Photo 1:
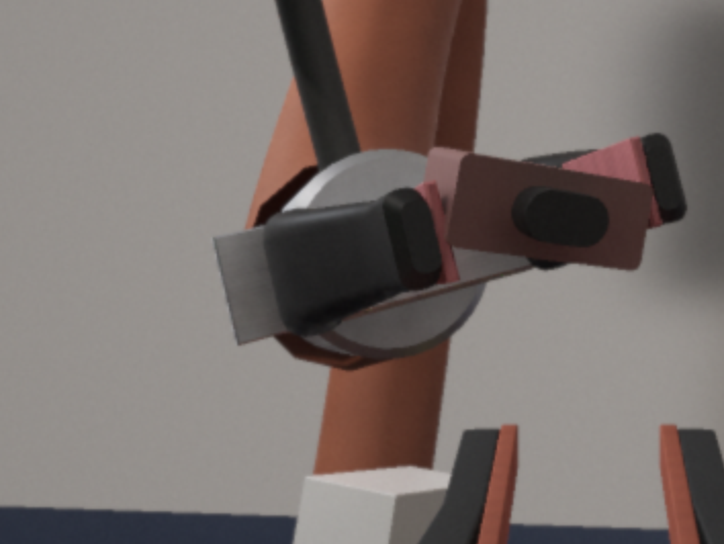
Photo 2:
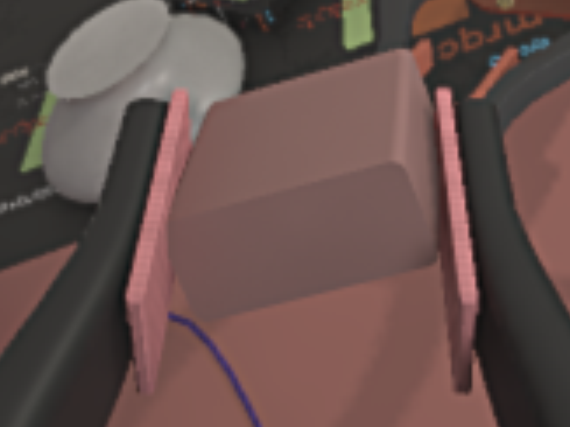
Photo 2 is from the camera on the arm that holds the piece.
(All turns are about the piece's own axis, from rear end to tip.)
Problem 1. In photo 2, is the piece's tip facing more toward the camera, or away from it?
away

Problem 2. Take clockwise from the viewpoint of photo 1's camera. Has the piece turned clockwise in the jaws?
yes
